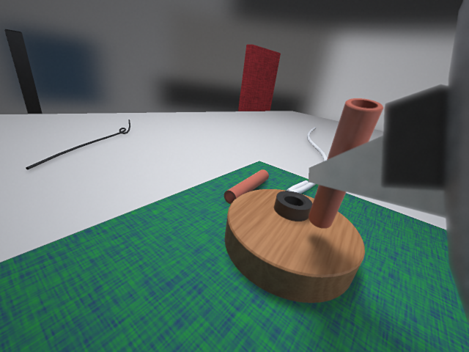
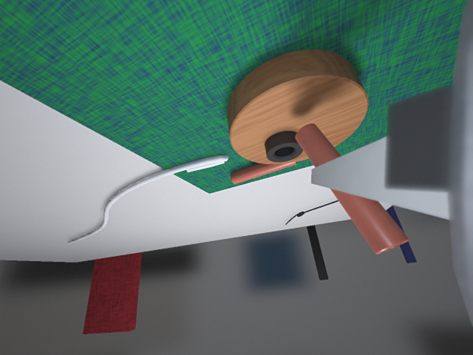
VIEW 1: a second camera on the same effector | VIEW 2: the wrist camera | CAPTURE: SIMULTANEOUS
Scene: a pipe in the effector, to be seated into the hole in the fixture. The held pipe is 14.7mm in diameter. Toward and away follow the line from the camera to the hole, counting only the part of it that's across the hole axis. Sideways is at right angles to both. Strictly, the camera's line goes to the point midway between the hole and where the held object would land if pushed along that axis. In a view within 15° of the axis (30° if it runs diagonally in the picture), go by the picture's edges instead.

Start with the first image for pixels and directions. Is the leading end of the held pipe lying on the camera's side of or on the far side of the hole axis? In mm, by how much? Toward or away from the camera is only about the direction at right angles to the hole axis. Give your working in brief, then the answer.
The first image: tip at (320, 219), hole at (294, 199)
The second image: tip at (306, 132), hole at (284, 153)
Let g be the gap along the axis, d the offset away from the first image's camera, and s the offset to the right in the first image
s ≈ 20.6 mm
In the first image it looks -7.6 mm out along the axis: 0.89 g + 0.46 d - 0.03 s = -7.6
In the second image it looks 15.5 mm across the axis (right is positive): -0.94 d - 0.33 s = 15.5
Solving: g = 4.4 mm, d = -23.7 mm
Answer: Camera's side, 23.7 mm
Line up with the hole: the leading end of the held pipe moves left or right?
Left
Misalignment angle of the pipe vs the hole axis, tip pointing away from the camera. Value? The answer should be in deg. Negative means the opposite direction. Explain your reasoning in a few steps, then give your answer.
If it were straight, the pipe would be seen about 60° from end-on
It's seen about 44° from end-on
Its rear end leans 60 - 44 = 16° towards the camera, so its tip points away from the camera
Answer: +16
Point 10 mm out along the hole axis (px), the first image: (297, 188)
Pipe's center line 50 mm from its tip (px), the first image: (344, 154)
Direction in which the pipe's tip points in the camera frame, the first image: [0.01, 0.78, 0.63]
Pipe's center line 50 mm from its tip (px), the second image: (355, 198)
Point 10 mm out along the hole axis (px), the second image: (287, 164)
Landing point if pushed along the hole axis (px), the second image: (304, 127)
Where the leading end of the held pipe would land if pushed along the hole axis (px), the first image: (318, 224)
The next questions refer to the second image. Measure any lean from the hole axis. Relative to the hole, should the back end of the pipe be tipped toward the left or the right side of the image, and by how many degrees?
Toward the left side, 16 degrees
